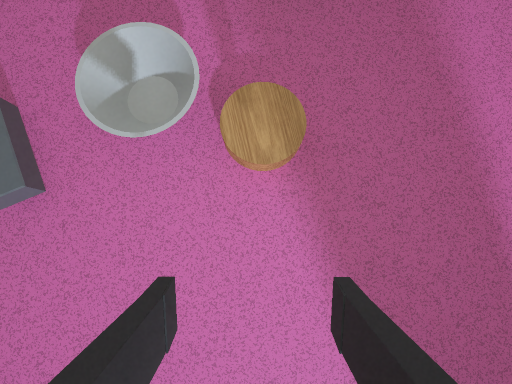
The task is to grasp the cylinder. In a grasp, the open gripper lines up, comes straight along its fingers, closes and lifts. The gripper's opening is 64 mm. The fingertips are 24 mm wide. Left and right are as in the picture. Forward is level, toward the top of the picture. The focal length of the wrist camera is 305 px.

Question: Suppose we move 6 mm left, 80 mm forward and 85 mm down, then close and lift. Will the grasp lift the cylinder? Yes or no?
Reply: No

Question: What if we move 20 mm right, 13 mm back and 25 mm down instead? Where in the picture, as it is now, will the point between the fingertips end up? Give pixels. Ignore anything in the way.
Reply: (294, 320)

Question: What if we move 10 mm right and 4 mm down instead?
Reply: (278, 301)
